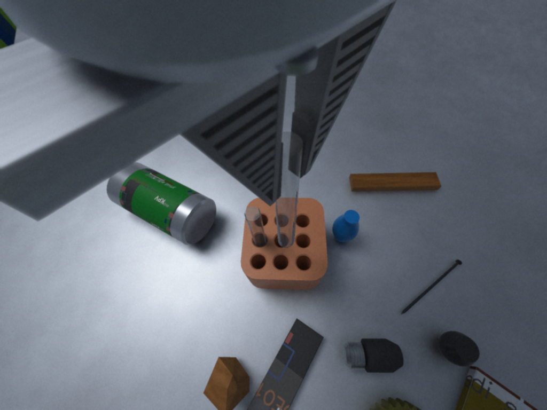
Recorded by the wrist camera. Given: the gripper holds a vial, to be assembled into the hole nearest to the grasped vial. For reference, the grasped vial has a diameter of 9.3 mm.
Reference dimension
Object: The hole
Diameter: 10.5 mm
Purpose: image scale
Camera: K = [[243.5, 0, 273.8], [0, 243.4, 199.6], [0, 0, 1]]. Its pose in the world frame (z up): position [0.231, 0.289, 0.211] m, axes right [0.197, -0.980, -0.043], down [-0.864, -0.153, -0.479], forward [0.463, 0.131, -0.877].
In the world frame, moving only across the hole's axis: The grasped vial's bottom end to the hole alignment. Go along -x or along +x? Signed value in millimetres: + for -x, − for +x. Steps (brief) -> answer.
Move right ≈ -3.7 mm, along [0.20, -0.98, 0.00]
Move toward the bottom of the picture ≈ 3.0 mm, along [-0.98, -0.20, 0.00]
x: -3.7 × 0.2 + 3.0 × -0.98 = -3.7 mm
Answer: 3.7
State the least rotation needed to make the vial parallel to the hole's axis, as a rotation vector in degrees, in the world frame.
[0, 0, 0]
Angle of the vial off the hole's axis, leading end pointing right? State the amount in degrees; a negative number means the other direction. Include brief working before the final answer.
Leading end at (286, 240)
50 mm back along its center line: (286, 198)
If it were straight, that would be at (286, 198)
The difference has a component of 0.0 px right
At about 2.53 px/mm, that's 0.0 / 2.53 = 0.0 mm
Its back end leans asin(0.0 / 50) = 0° that way
Answer: 0
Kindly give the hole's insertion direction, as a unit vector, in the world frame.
[0.00, 0.00, -1.00]
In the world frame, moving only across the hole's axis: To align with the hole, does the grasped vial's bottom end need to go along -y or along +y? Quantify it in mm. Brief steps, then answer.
Move right ≈ -3.7 mm, along [0.20, -0.98, 0.00]
Move toward the bottom of the picture ≈ 3.0 mm, along [-0.98, -0.20, 0.00]
y: -3.7 × -0.98 + 3.0 × -0.2 = 3.0 mm
Answer: +y, 3.0 mm
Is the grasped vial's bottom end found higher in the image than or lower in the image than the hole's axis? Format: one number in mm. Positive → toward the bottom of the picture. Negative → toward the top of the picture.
-3.0
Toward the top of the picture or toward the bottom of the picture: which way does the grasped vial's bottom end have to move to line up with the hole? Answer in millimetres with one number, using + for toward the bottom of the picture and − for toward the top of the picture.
3.0
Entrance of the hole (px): (281, 261)
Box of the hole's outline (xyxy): [273, 254, 288, 269]
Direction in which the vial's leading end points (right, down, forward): [0.04, 0.48, 0.88]
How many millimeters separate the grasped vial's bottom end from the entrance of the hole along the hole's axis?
Can't tell exactly from nearly end-on: about 30 to 49 mm. A look from the side would help.
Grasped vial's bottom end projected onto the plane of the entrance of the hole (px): (286, 257)
